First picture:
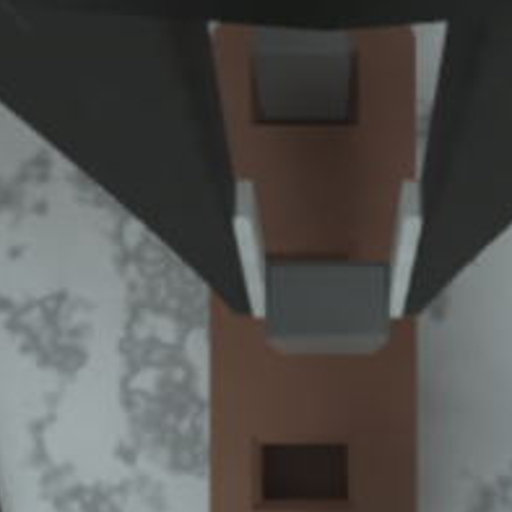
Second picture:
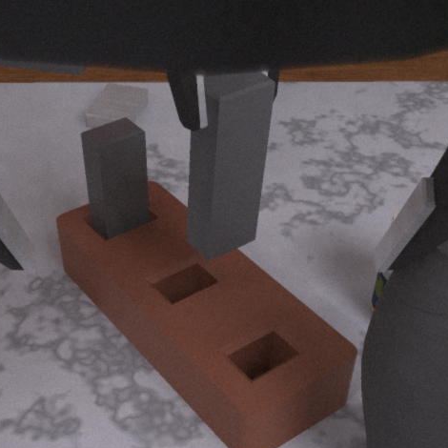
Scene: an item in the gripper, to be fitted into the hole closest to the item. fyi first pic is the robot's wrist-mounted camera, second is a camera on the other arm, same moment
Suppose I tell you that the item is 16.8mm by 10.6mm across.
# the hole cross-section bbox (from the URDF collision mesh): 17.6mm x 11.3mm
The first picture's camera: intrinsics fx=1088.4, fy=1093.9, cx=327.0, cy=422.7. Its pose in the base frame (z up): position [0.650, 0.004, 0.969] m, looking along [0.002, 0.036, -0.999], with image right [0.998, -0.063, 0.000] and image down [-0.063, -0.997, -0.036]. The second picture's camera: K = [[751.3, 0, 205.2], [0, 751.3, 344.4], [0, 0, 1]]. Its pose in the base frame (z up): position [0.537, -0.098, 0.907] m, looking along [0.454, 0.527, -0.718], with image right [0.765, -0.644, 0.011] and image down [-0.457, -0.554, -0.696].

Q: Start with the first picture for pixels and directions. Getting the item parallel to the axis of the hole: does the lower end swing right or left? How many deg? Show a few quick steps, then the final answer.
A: Lower end at (326, 324)
50 mm back along its center line: (327, 300)
If it were straight, that would be at (326, 277)
The difference has a component of 1.5 px right
At about 7.43 px/mm, that's 1.5 / 7.43 = 0.2 mm
Its tail end leans asin(0.2 / 50) = 0° that way
So: 0 degrees
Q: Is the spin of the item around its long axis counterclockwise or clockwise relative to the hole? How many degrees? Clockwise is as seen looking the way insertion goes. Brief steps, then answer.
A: Across its lower end, its midline runs from (284, 324) to (368, 325)
Matched to the hole, that would run from (284, 324) to (368, 325)
So it's rolled about 0°
So: 0 degrees
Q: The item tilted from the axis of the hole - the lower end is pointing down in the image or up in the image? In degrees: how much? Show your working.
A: Lower end at (326, 324)
50 mm back along its center line: (327, 300)
If it were straight, that would be at (326, 277)
The difference has a component of 22.1 px down in the image
At about 7.43 px/mm, that's 22.1 / 7.43 = 3.0 mm
Its tail end leans asin(3.0 / 50) = 3° that way, so its lower end points up in the image
So: 3 degrees up
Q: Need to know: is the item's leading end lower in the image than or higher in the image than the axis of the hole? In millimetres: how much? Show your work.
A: Lower end at (326, 324), hole at (304, 278)
Gap along the axis ≈ 19.5 mm
Pushed straight in, it lands at (326, 337)
Its miss has a component of 58.6 px down in the image
Scale that way ≈ 5.04 px/mm
Offset = 58.6 / 5.04 = 11.6 mm
So: 11.6 mm lower
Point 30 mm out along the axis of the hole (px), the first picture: (300, 249)
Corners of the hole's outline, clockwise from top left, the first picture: (260, 250), (348, 250), (348, 307), (260, 307)
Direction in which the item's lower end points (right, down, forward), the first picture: [0.00, -0.02, 1.00]
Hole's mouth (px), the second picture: (185, 278)
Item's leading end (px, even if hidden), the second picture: (220, 242)
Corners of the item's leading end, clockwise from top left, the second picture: (190, 243), (232, 224), (251, 241), (208, 261)
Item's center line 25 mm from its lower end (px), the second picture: (226, 169)
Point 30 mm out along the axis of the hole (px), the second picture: (184, 197)
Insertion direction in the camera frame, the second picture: [-0.01, 0.70, 0.72]
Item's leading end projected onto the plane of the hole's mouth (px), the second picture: (219, 293)
